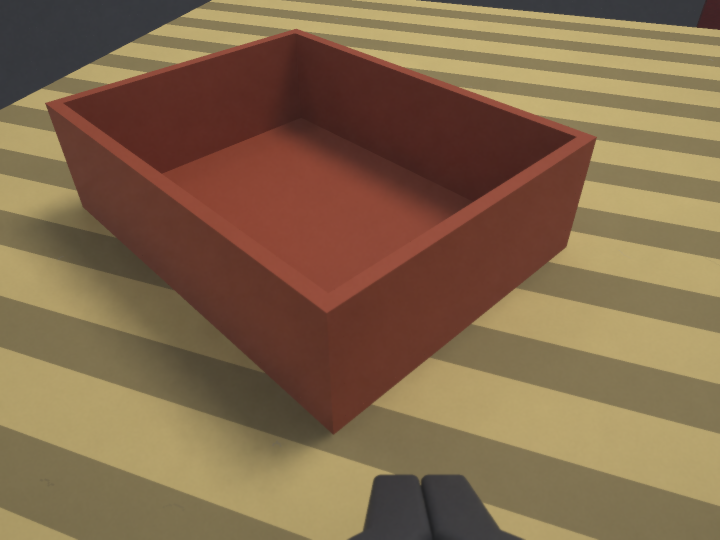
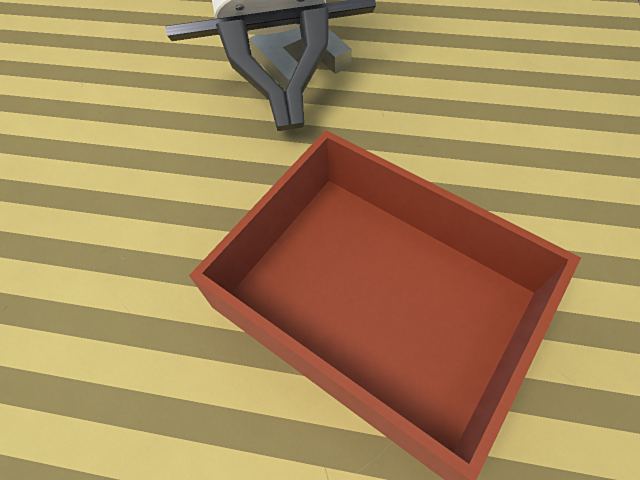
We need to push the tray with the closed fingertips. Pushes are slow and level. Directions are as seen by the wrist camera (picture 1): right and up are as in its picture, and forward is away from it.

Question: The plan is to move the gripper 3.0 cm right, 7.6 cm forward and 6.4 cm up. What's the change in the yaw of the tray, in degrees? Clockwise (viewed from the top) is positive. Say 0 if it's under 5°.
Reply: -18
